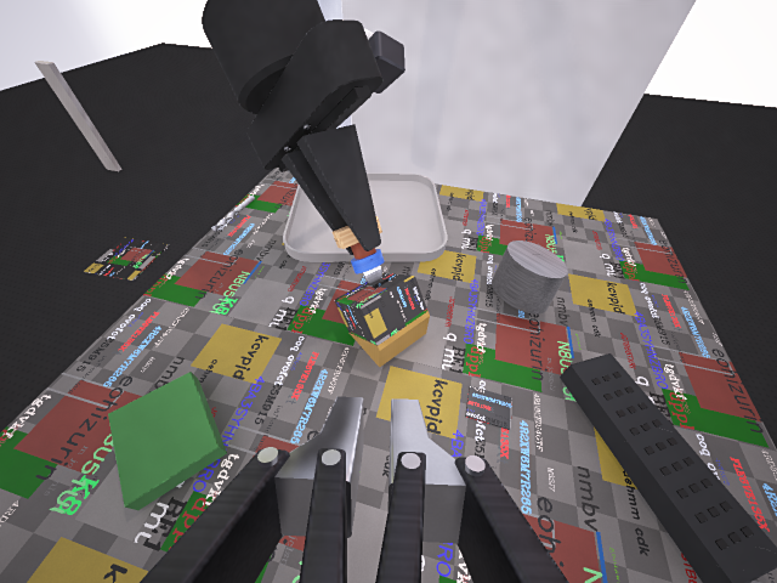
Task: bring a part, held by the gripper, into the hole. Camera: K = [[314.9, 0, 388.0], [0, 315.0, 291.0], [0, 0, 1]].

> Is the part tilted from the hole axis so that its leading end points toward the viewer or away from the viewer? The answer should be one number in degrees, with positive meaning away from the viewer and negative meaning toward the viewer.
3
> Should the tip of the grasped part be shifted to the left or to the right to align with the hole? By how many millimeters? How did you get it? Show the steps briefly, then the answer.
Leading end at (374,280), hole at (381,283)
Gap along the axis ≈ 4.8 mm
Pushed straight in, it lands at (376,285)
Its miss has a component of 5.3 px to the left
Scale that way ≈ 1.23 px/mm
Offset = 5.3 / 1.23 = 4.3 mm
So: right, 4.3 mm
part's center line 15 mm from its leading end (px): (368,263)
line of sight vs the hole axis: 74 deg
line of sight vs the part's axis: 72 deg
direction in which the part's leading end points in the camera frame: [0.30, 0.88, 0.36]
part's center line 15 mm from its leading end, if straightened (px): (367,263)
